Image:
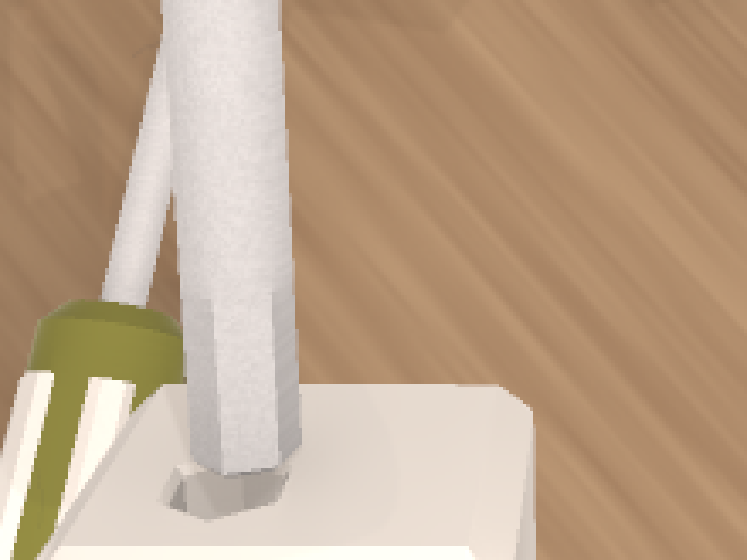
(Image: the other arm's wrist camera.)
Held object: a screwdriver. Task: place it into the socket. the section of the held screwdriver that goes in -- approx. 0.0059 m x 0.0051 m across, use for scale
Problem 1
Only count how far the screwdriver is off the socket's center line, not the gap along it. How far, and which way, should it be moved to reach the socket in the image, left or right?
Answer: 1.2 mm left
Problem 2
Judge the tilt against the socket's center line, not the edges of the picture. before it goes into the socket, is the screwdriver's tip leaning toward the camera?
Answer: yes
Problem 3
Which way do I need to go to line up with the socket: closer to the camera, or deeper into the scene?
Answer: Closer to the camera.
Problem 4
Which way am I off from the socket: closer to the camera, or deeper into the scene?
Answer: Deeper into the scene.
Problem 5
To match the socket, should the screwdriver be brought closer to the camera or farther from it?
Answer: Closer
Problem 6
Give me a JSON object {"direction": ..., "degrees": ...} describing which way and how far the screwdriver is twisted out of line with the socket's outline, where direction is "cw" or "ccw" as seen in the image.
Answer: {"direction": "cw", "degrees": 11}
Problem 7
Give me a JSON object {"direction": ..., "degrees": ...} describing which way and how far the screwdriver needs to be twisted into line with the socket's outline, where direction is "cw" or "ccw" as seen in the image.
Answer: {"direction": "ccw", "degrees": 11}
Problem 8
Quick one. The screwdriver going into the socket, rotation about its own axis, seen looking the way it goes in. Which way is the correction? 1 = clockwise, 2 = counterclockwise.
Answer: 2
